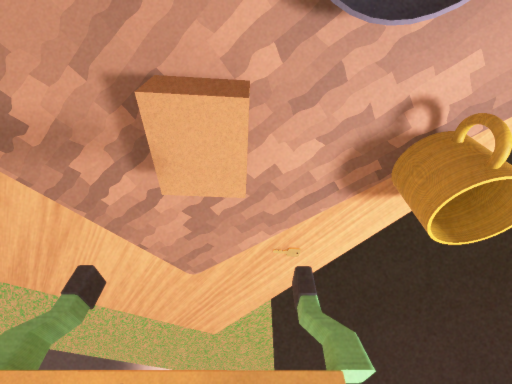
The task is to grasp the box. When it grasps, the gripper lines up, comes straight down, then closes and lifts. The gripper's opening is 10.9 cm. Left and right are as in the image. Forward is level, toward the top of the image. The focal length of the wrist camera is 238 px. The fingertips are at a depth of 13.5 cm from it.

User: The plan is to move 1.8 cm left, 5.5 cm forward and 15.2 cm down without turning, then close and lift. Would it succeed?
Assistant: Yes

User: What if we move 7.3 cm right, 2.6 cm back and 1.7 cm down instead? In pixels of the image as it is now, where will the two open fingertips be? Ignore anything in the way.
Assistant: (233, 272) and (390, 272)
